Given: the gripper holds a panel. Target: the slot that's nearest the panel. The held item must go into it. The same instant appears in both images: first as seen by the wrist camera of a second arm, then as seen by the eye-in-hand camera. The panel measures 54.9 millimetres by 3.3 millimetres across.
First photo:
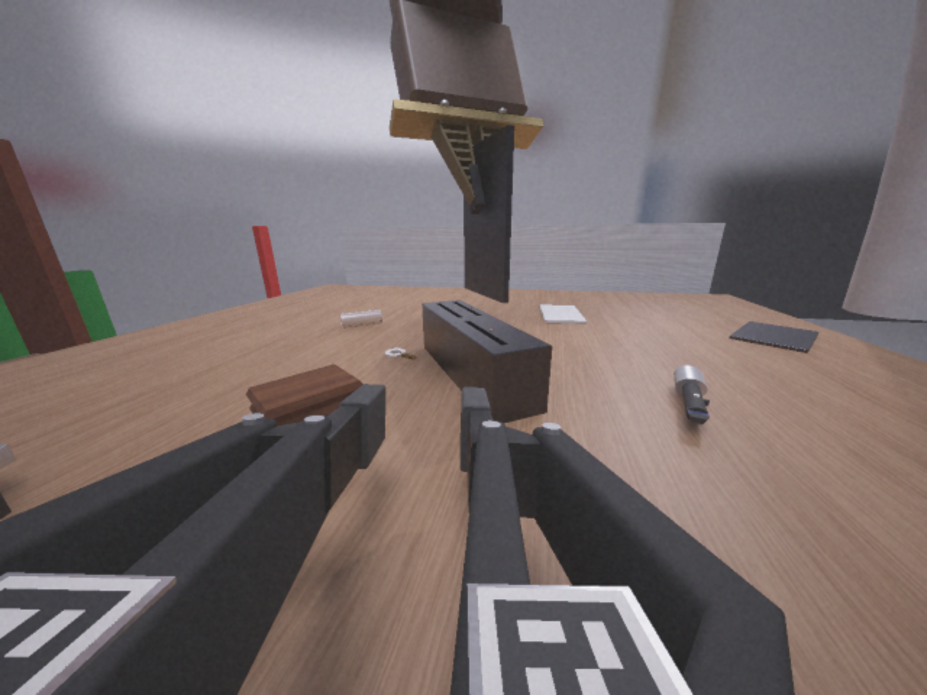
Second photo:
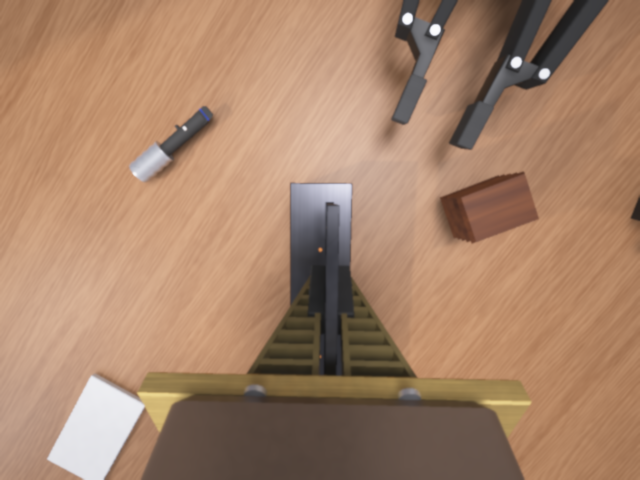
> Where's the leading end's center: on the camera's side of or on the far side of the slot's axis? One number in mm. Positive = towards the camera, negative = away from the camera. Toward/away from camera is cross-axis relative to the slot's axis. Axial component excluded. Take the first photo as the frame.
0.0
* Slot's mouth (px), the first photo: (483, 331)
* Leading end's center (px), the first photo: (483, 294)
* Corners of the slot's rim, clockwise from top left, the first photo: (464, 321), (469, 320), (508, 344), (501, 345)
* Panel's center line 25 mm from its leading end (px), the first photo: (484, 251)
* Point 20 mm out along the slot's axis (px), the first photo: (483, 299)
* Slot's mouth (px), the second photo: (329, 249)
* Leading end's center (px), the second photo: (329, 256)
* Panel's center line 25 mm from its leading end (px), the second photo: (329, 265)
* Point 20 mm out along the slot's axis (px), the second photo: (329, 255)
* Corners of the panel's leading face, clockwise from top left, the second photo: (327, 203), (333, 203), (331, 307), (325, 307)
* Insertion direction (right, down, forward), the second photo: [0.02, -0.12, 0.99]
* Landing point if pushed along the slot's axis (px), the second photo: (329, 249)
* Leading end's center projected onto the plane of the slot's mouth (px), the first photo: (483, 331)
